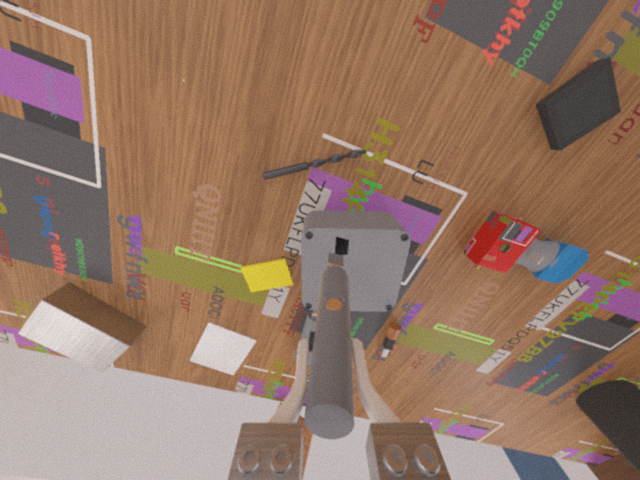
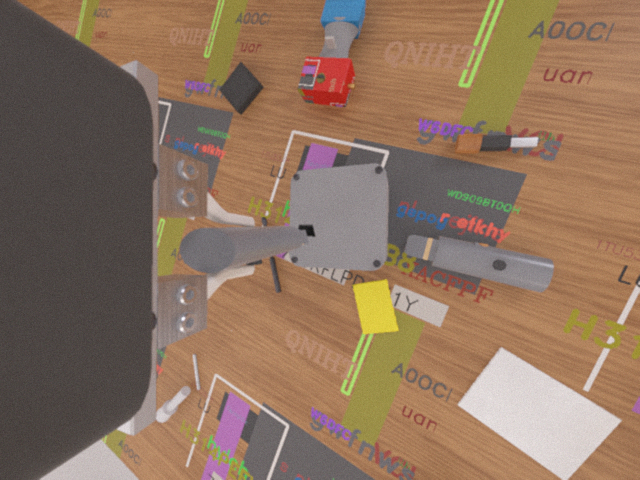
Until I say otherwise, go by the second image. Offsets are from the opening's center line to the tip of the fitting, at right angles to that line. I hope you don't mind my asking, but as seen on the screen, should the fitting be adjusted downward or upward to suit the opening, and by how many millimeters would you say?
Upward, 5 mm
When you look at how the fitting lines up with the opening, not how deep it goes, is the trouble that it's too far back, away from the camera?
No
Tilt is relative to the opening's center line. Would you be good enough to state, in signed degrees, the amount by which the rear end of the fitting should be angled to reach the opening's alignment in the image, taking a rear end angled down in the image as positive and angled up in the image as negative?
-5°
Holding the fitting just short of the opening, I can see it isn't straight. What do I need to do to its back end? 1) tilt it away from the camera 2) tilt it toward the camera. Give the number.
1
